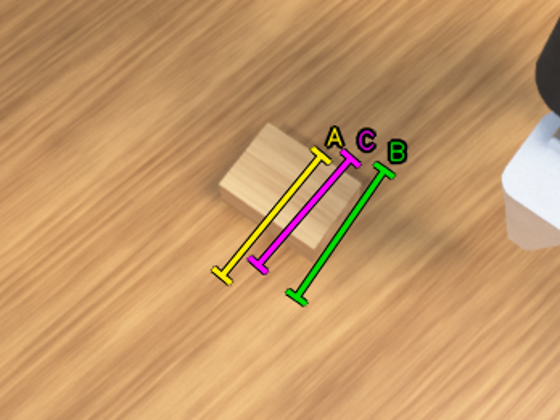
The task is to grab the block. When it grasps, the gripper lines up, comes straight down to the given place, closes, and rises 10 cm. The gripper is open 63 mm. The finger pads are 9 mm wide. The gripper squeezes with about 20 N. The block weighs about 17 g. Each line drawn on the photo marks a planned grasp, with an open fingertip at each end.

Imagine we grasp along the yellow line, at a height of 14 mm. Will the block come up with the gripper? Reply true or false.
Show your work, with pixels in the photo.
Open fingertips: [221, 275] and [321, 155]
Way in: clear.
The fingers overlap it by 5 mm from their tips.
Width at the pads: 32 mm
Once gripped, the pads press on it head-on.
Weight: about 17 g
Center of mass: [290, 192], 1 mm horizontally from the middle of where it's gripped
The pads can hold that.
Answer: true
